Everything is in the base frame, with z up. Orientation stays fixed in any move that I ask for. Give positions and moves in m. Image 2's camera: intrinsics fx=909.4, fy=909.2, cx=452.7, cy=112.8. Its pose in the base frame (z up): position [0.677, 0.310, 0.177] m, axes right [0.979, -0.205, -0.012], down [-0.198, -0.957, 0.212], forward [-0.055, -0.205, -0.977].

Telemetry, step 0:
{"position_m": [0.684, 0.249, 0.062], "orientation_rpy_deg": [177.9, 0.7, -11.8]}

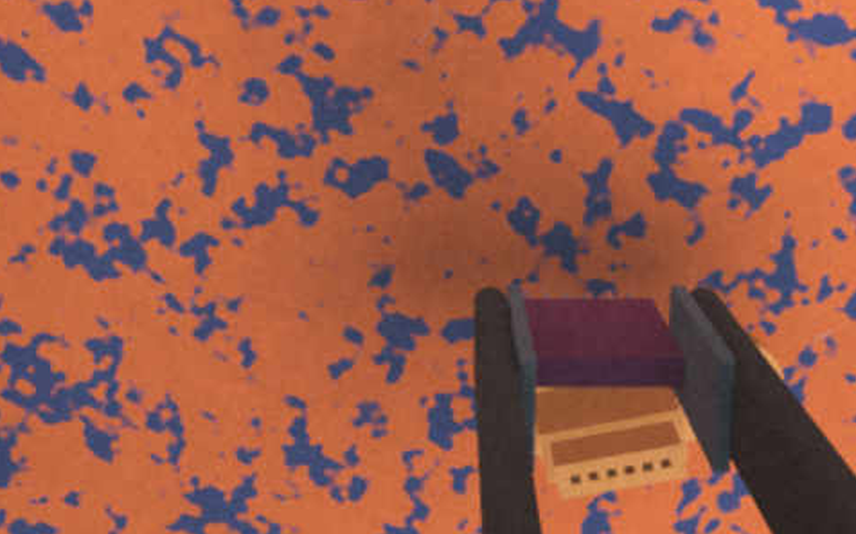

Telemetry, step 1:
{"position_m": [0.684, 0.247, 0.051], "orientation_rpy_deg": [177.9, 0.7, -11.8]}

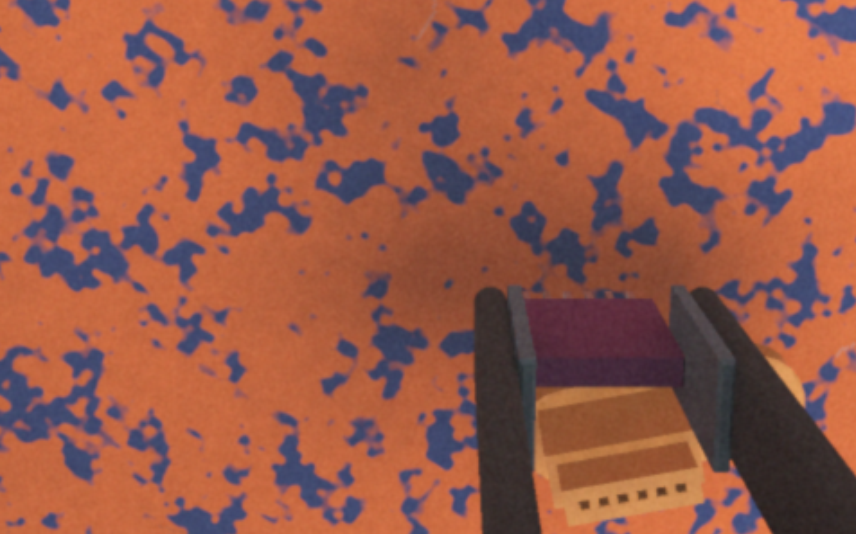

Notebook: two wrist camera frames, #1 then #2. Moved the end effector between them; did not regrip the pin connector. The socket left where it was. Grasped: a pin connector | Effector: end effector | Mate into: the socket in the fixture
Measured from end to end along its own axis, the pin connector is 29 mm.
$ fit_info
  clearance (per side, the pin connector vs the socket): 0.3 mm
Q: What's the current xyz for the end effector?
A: [0.684, 0.247, 0.051]
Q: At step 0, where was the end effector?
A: [0.684, 0.249, 0.062]
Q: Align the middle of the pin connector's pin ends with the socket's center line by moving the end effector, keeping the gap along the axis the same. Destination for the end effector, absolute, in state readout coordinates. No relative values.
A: [0.687, 0.207, 0.051]
